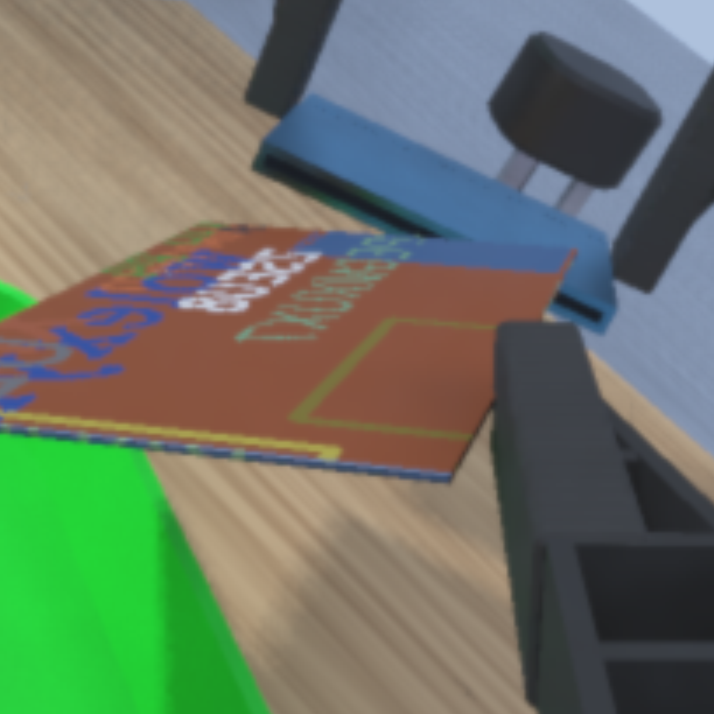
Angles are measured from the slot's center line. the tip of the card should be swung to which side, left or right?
left
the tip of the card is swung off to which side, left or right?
right
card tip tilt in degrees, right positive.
9
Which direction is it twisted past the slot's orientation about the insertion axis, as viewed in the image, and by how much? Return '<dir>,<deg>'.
counterclockwise,24
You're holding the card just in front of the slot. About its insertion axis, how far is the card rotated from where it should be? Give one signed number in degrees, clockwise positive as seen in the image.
-24°
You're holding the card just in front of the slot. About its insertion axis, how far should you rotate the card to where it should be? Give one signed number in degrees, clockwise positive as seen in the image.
+24°
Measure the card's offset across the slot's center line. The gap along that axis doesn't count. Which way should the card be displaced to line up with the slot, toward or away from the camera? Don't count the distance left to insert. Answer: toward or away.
away
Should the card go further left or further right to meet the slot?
right
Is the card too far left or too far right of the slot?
left
